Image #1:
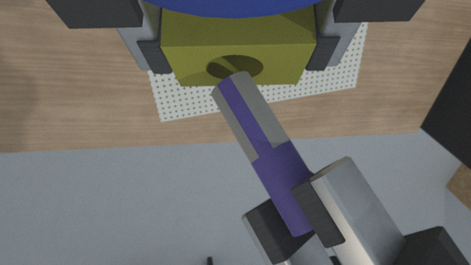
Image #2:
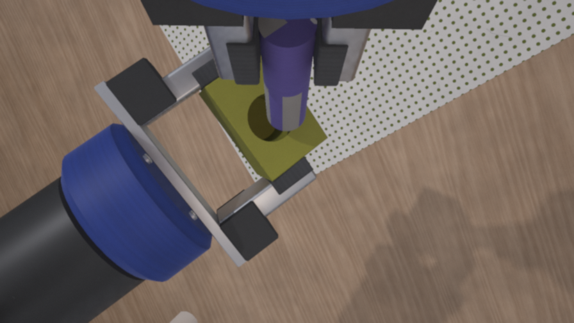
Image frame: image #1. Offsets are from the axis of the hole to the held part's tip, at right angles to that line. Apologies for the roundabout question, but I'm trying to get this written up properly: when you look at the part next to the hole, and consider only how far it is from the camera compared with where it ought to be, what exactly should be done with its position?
Move it closer to the camera

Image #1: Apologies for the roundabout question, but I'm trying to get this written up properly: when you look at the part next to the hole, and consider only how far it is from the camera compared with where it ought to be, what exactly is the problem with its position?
It's too far from the camera

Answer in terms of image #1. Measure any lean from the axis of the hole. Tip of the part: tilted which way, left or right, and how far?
29° to the left

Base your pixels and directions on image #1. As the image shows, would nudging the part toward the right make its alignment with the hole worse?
No

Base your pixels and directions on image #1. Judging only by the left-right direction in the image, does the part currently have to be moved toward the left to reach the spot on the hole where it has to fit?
No

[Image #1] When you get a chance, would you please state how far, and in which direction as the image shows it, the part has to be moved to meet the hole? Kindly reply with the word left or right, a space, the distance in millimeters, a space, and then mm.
right 2 mm
